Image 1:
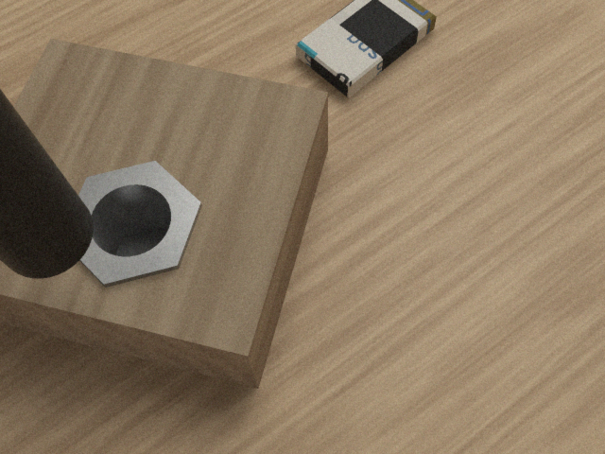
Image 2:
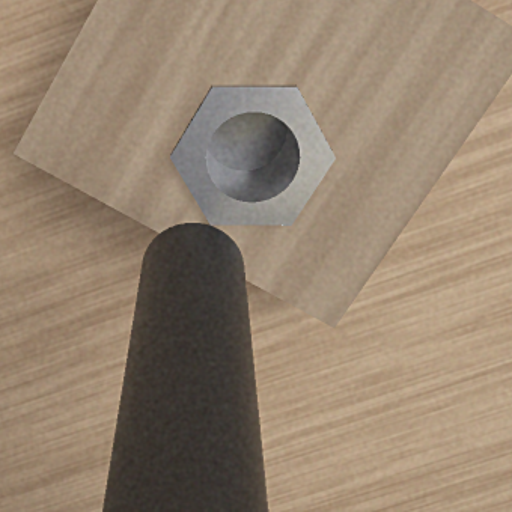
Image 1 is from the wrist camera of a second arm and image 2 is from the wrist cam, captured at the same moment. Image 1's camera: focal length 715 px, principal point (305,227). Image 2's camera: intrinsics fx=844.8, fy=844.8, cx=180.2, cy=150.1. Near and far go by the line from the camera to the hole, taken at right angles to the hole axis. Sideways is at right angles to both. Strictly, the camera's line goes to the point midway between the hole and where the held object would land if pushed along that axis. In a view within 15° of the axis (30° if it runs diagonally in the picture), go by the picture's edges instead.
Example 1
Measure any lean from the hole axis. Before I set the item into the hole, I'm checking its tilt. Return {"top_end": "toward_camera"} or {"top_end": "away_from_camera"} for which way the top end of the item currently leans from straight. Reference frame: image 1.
{"top_end": "toward_camera"}
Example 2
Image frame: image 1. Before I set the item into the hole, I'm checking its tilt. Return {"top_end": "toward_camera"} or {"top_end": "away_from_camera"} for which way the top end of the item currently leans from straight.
{"top_end": "toward_camera"}
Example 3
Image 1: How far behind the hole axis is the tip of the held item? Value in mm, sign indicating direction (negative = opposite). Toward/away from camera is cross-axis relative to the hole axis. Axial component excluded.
-6.9
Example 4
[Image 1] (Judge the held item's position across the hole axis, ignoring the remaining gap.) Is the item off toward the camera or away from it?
toward
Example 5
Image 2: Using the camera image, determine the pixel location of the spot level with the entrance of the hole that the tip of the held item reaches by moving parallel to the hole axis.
(191,220)
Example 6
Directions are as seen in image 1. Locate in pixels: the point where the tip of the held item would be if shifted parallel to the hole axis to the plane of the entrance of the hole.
(85,284)
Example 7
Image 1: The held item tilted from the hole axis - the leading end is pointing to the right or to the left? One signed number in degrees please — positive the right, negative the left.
2
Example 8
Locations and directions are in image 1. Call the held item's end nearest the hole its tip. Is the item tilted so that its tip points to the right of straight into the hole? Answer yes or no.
yes
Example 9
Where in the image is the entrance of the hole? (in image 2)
(252,157)
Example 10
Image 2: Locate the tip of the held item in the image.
(193,269)
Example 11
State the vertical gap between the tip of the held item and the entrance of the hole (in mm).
20.3
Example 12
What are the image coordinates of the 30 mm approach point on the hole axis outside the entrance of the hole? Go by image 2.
(272,223)
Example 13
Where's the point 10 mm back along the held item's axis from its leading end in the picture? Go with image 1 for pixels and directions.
(20,205)
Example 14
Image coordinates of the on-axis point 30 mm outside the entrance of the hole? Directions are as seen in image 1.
(82,126)
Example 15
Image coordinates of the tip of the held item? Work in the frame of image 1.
(46,233)
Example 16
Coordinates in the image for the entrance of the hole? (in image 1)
(130,219)
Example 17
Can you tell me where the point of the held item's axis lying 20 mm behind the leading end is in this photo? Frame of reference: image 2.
(190,344)
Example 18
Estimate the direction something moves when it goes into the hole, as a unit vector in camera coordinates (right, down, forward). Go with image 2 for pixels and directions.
[0.00, -0.27, 0.96]
